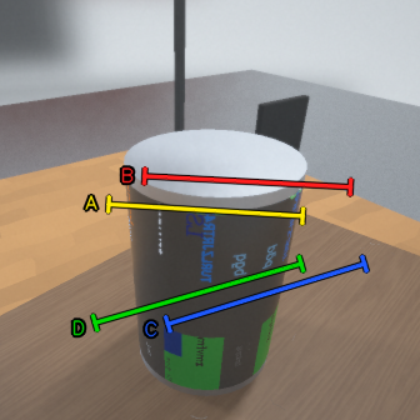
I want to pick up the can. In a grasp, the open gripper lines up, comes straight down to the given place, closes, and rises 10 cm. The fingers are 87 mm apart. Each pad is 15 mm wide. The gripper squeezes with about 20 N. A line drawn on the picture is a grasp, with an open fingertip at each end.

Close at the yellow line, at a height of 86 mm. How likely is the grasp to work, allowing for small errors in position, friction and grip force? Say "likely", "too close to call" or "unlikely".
likely
